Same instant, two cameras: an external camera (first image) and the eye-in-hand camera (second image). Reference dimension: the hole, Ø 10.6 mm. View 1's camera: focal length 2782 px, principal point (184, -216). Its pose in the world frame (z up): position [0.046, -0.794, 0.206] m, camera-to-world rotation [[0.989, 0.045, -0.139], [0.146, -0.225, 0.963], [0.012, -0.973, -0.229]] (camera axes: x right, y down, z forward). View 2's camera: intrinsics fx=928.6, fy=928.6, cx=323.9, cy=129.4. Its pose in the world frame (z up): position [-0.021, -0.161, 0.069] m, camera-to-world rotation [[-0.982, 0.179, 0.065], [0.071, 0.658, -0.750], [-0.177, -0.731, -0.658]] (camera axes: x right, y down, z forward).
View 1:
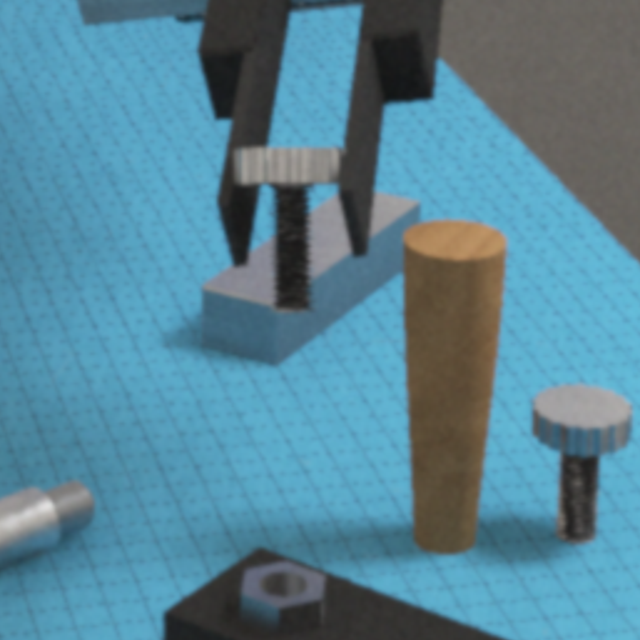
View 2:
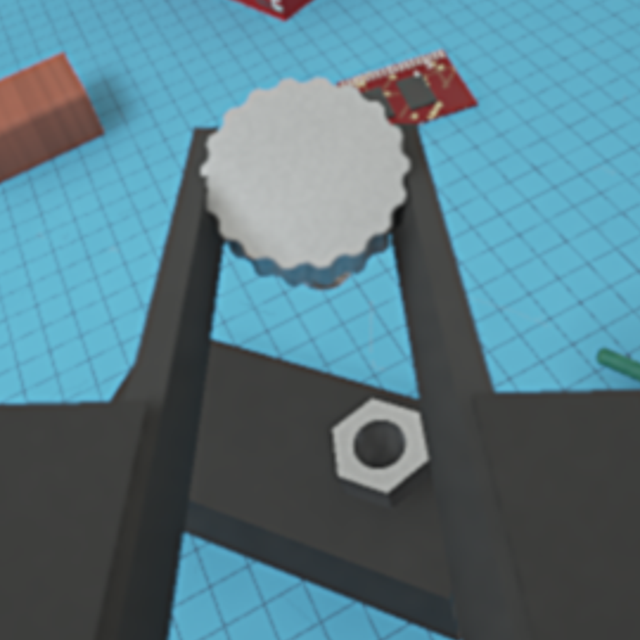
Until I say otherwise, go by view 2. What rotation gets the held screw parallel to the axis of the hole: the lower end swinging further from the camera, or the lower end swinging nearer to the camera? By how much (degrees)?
nearer, 23°
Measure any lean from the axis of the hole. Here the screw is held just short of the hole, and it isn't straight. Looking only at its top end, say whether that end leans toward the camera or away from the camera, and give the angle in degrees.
Toward the camera, 23°
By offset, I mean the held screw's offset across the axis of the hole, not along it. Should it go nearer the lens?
No
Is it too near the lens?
Yes
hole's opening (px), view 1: (283, 584)
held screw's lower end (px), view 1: (292, 312)
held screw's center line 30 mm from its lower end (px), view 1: (291, 168)
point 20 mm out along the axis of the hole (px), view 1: (285, 498)
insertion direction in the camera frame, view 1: [-0.01, 0.97, 0.23]
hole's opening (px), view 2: (379, 443)
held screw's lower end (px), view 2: (323, 259)
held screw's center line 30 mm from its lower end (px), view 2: (307, 181)
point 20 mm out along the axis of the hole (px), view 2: (364, 387)
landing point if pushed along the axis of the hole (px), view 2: (379, 462)
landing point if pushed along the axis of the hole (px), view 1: (287, 575)
